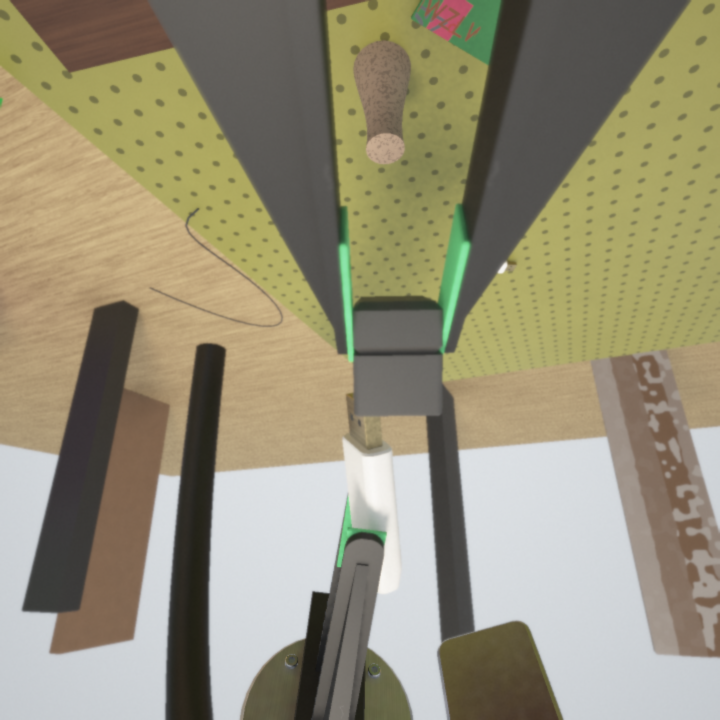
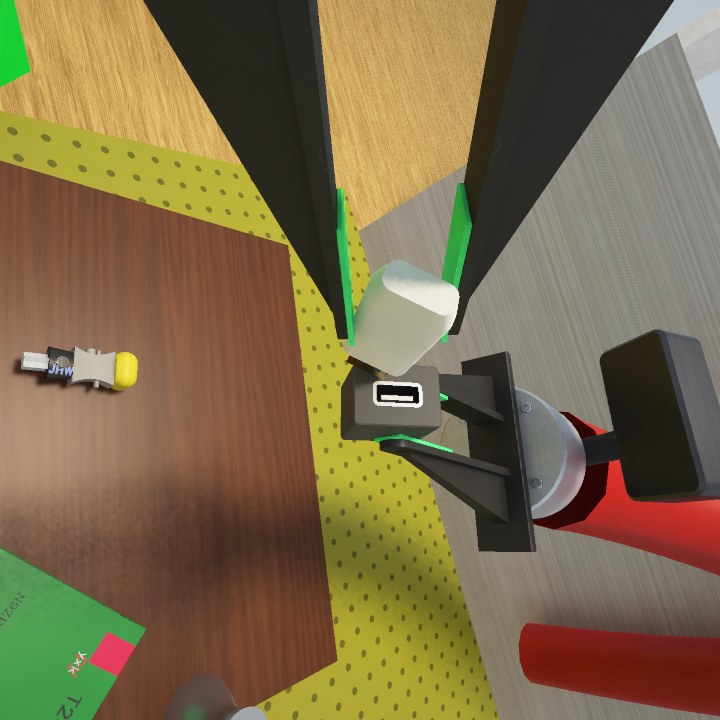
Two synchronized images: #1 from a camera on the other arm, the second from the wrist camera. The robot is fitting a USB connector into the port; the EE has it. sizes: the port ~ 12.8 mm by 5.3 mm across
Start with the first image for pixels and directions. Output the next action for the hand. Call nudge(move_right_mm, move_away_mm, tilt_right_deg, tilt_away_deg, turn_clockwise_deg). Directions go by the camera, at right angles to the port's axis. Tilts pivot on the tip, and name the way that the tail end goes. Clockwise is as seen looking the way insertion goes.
nudge(8.2, -9.0, -4, -2, -23)

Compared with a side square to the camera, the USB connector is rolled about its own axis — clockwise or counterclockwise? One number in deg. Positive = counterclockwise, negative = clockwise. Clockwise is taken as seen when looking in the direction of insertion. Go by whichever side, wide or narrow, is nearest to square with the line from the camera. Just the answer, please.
-21

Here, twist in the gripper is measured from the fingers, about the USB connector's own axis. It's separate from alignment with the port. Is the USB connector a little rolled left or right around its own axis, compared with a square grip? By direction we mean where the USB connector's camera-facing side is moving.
Right
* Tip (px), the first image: (361, 397)
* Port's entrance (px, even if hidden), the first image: (394, 400)
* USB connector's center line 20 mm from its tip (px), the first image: (368, 469)
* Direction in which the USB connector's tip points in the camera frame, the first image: [-0.10, -0.97, -0.20]
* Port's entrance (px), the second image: (397, 394)
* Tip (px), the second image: (367, 364)
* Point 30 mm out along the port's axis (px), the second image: (433, 357)
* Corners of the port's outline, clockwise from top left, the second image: (376, 384), (418, 386), (419, 403), (376, 401)
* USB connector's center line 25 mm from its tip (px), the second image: (387, 336)
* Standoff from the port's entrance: 1.7 mm
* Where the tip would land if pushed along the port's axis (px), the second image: (366, 366)
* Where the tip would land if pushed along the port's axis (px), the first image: (361, 390)

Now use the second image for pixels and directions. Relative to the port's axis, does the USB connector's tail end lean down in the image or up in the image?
Down

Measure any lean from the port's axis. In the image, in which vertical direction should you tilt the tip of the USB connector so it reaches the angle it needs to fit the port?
Down
